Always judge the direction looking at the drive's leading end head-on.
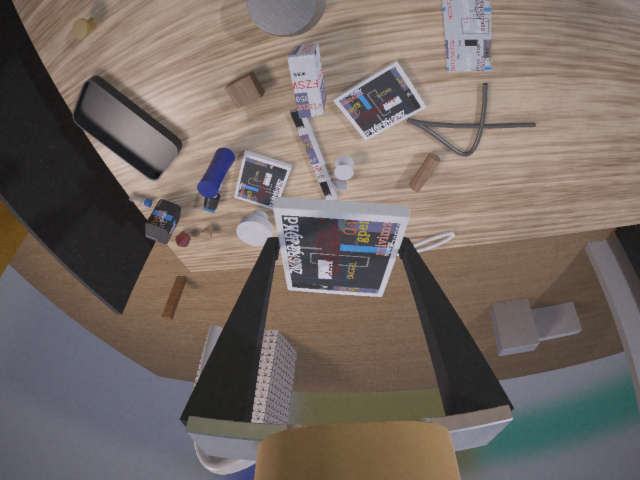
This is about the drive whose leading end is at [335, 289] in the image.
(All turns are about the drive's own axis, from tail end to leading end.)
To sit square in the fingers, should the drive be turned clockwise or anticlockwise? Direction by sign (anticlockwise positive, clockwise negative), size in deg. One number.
-5
